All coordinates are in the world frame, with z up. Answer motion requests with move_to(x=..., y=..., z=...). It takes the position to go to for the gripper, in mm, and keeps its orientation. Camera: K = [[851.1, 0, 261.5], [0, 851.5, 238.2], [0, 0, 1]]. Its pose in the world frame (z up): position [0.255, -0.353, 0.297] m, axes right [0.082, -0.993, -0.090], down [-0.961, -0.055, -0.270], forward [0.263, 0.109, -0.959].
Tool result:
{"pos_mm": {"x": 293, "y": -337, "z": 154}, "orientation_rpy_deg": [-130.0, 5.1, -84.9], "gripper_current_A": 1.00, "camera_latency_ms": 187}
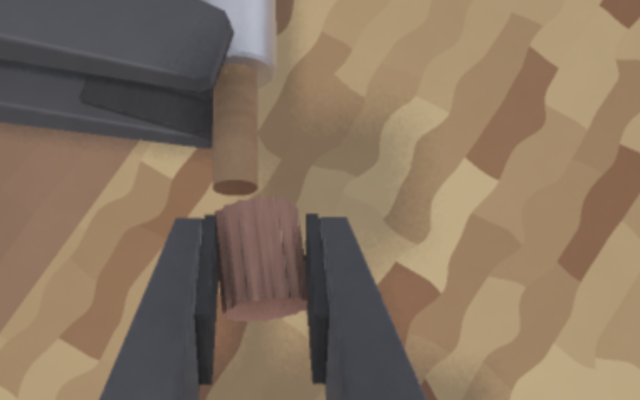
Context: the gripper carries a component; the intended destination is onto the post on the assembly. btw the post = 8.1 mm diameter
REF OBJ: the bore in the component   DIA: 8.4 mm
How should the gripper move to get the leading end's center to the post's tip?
move_to(x=297, y=-333, z=155)
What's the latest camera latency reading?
187 ms
